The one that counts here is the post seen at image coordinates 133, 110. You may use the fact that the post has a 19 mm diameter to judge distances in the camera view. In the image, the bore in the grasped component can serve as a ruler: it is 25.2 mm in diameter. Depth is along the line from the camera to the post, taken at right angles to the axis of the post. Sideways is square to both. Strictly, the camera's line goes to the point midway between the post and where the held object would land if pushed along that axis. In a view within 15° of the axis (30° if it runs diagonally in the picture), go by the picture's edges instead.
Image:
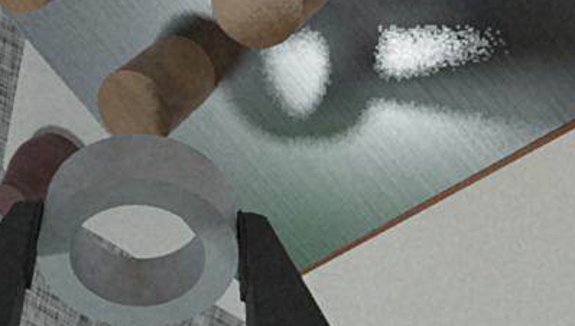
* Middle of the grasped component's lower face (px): (139, 210)
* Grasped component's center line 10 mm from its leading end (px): (138, 244)
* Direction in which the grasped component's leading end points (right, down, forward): [0.05, -0.60, 0.80]
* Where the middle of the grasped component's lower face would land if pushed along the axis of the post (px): (196, 153)
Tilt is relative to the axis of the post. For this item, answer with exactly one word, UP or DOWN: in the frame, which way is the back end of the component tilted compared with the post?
DOWN
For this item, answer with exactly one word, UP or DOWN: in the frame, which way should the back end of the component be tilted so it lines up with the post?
UP
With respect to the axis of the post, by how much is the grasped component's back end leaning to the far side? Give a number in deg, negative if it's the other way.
-14
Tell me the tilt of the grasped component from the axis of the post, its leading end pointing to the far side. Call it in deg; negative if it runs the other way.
14
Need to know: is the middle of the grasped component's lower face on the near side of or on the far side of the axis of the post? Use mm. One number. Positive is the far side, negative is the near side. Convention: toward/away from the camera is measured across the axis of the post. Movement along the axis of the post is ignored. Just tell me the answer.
-4.9
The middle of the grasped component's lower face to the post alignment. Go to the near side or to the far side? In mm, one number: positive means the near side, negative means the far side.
-4.9
